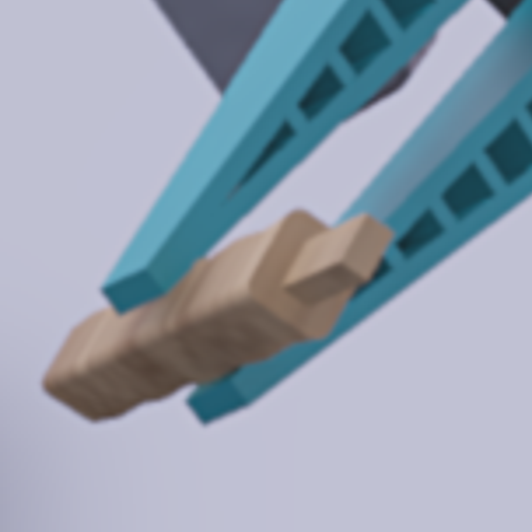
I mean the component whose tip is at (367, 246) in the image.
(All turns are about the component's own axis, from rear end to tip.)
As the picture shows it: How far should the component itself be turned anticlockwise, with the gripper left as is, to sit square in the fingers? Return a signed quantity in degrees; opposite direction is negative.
-18

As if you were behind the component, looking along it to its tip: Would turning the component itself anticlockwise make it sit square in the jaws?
yes

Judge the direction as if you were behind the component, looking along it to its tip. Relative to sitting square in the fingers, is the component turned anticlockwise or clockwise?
clockwise
